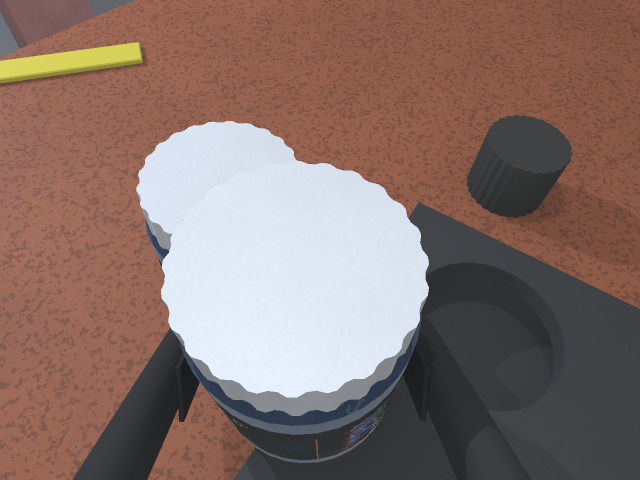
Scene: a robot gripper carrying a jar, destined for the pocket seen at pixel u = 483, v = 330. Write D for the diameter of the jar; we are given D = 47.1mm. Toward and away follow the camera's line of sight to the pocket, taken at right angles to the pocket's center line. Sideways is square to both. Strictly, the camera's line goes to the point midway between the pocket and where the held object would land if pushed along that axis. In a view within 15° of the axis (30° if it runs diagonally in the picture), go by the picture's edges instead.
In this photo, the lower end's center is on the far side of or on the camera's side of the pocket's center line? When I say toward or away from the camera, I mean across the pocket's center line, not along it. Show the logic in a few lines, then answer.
Lower end at (305, 372), pocket at (483, 330)
Gap along the axis ≈ 1.8 mm
Pushed straight in, it lands at (305, 374)
Its miss has a component of 122.4 px towards the camera
Scale that way ≈ 3.13 px/mm
Offset = 122.4 / 3.13 = 39.1 mm
Answer: Camera's side

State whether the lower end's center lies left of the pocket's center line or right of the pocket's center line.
Left

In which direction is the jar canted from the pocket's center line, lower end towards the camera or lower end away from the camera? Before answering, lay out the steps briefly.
Lower end at (305, 372)
50 mm back along its center line: (297, 293)
If it were straight, that would be at (313, 283)
The difference has a component of 16.2 px towards the camera
At about 4.74 px/mm, that's 16.2 / 4.74 = 3.4 mm
Its rear end leans asin(3.4 / 50) = 4° that way, so its lower end points away from the camera
Answer: Away

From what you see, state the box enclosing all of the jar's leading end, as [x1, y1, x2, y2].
[228, 302, 383, 455]

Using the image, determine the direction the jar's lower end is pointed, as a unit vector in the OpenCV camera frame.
[0.03, 0.52, 0.85]

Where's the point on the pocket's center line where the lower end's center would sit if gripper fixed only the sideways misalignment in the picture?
(485, 327)
